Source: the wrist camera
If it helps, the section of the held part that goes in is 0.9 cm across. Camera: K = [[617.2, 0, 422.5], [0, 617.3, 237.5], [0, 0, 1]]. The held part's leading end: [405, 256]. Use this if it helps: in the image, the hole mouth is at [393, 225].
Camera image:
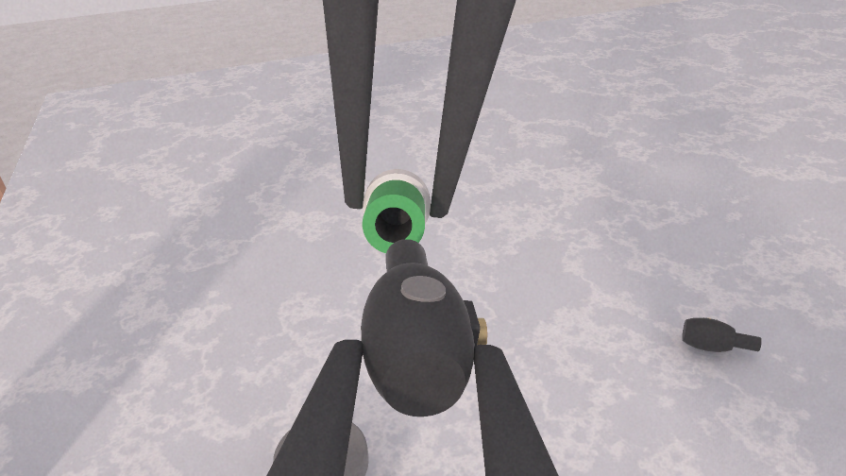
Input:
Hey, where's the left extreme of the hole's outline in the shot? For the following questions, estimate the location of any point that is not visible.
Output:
[375, 222]

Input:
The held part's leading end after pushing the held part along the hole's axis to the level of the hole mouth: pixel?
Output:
[407, 233]

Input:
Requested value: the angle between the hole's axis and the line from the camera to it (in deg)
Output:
17

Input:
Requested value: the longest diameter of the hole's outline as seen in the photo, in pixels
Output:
37

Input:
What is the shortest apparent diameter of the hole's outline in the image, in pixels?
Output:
35

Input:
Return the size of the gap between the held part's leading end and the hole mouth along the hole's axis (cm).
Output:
1.65

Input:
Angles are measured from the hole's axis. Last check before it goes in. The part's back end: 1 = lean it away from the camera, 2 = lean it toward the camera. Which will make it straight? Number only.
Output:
2

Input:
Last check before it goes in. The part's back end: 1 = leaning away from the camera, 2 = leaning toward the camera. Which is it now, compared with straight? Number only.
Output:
1

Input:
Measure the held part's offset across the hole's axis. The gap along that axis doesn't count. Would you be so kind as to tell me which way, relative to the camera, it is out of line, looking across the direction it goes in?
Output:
Away from the camera

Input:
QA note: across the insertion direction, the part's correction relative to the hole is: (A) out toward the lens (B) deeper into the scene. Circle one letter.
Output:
A

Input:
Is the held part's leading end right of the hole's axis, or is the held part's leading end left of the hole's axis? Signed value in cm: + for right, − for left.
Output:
0.37

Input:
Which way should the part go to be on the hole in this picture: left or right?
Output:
left

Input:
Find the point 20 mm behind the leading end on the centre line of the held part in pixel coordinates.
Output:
[412, 305]

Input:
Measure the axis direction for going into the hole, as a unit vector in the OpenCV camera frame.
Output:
[0.00, -0.31, 0.95]

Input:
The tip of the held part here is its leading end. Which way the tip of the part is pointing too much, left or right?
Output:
It points too much to the left.

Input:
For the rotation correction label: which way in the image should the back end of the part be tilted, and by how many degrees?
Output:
Left, 7°

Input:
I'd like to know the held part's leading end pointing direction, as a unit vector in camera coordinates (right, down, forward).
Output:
[-0.09, -0.46, 0.88]
